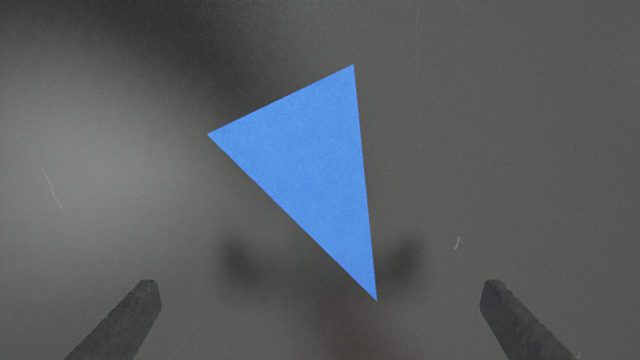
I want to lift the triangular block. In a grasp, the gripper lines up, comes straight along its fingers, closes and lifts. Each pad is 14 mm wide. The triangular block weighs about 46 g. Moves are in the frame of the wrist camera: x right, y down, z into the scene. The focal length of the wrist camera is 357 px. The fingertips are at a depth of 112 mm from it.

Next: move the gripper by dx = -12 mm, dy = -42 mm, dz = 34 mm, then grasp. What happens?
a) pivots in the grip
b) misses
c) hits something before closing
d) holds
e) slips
d

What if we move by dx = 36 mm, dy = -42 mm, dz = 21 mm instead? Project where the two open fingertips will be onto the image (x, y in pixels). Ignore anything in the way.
(280, 163) and (551, 163)

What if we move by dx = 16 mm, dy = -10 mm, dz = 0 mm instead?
(210, 263) and (532, 263)

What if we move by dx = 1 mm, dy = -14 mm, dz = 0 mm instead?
(162, 250) and (485, 250)

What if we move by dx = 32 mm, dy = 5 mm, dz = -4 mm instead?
(259, 314) and (594, 315)

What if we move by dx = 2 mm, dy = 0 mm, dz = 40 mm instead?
(207, 264) and (444, 264)

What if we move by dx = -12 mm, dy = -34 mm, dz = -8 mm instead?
(104, 187) and (452, 187)

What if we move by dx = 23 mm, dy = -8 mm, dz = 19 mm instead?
(244, 256) and (520, 256)
